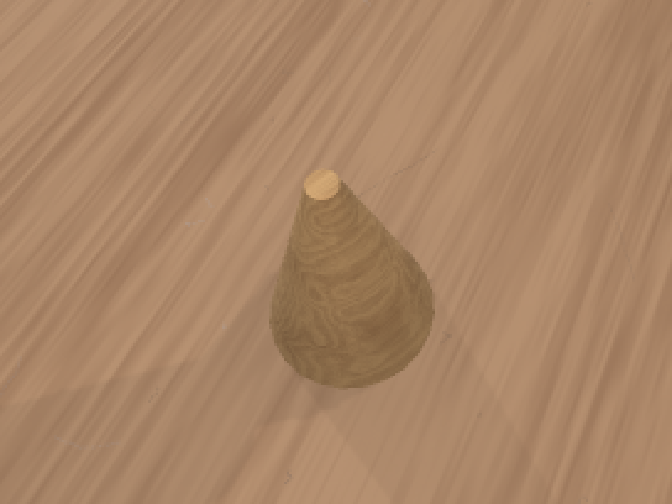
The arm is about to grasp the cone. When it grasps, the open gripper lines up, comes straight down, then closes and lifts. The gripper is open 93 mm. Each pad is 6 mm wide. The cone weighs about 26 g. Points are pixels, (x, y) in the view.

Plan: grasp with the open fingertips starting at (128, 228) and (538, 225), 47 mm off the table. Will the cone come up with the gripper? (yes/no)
yes
